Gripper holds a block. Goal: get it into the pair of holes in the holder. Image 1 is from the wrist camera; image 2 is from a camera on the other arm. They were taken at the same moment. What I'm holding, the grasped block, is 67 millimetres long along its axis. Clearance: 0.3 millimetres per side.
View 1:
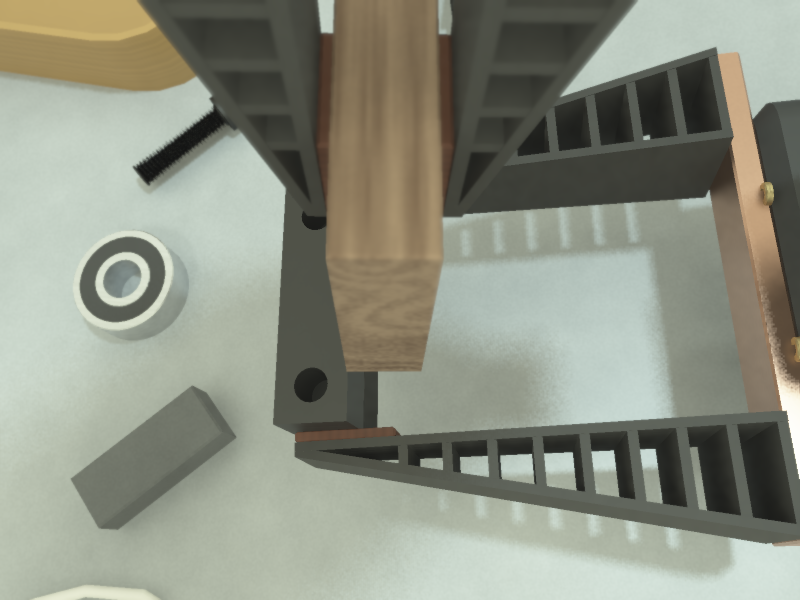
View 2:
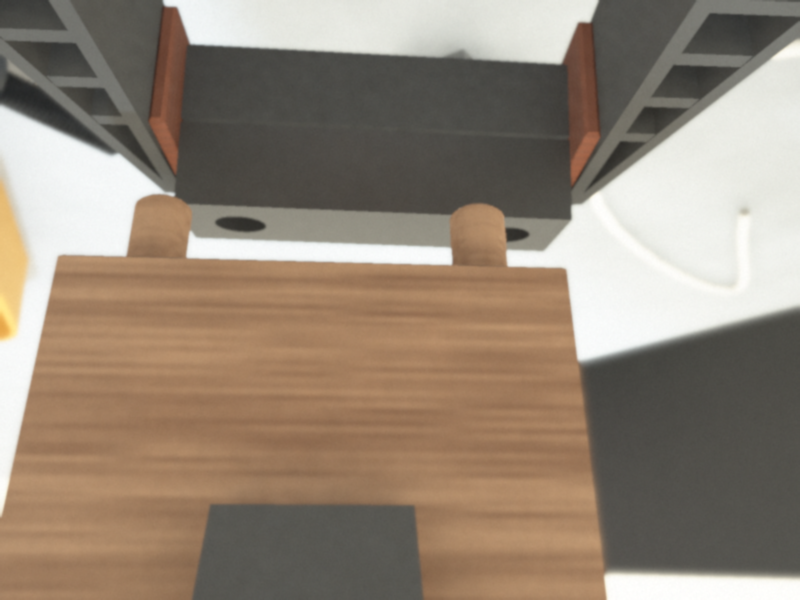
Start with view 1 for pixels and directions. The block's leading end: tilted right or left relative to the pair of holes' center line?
Left
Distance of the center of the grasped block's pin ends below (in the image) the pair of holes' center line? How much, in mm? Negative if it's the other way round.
-6.9
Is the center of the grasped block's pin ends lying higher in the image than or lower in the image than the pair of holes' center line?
Higher
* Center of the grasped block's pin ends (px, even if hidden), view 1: (384, 254)
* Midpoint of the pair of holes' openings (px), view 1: (314, 296)
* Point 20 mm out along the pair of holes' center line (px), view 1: (278, 261)
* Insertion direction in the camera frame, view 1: [0.24, 0.32, 0.92]
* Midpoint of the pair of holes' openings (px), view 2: (374, 229)
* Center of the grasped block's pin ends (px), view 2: (322, 211)
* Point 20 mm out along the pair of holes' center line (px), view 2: (370, 366)
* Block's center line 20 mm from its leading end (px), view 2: (316, 360)
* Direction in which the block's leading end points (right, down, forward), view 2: [-0.01, -0.89, 0.45]
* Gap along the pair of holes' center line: 3.1 mm
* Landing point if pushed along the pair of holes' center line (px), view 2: (323, 187)
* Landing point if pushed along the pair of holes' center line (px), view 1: (388, 259)
